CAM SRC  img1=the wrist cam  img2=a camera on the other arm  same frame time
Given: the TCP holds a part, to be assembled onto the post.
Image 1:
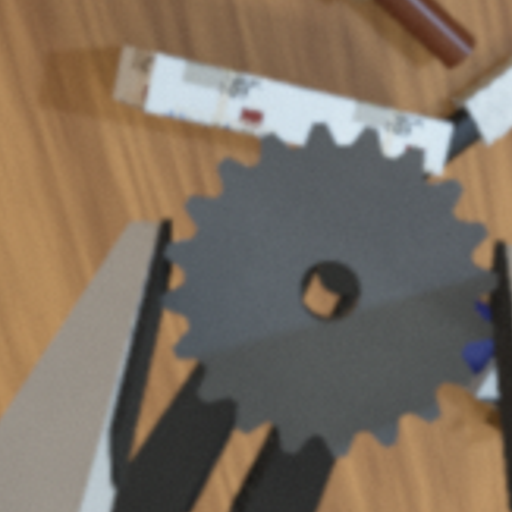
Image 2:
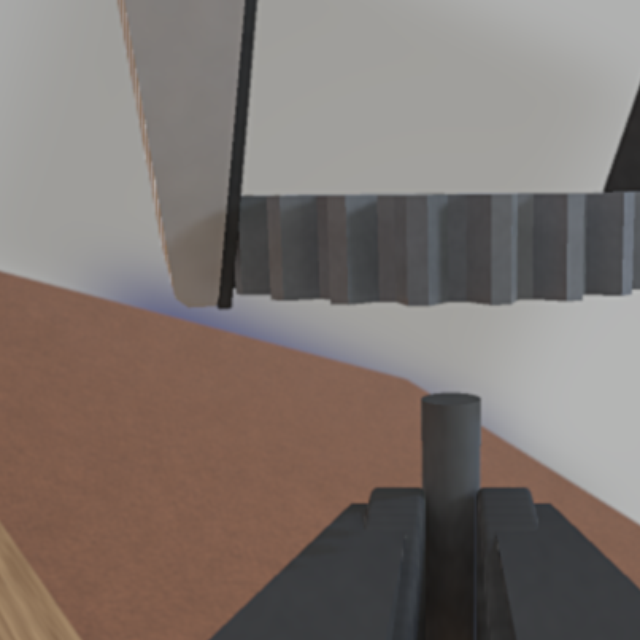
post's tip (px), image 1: (339,273)
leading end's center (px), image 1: (330,286)
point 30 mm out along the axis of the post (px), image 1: (341,291)
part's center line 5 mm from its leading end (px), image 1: (330,289)
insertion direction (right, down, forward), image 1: [-0.01, -0.10, 1.00]
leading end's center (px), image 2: (442,282)
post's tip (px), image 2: (450,398)
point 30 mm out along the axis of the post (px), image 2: (450,97)
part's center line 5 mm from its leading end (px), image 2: (442,231)
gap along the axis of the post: 12.1 mm
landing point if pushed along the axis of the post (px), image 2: (443,401)
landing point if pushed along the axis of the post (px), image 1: (330,279)

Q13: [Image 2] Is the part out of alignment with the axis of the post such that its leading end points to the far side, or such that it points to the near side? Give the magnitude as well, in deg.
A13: near side, 0.2 deg

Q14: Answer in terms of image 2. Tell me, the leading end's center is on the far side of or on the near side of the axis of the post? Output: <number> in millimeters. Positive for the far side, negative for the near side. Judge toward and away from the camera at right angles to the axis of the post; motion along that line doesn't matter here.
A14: -1.3

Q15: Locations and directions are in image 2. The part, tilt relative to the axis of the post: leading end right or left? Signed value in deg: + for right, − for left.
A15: 0.4
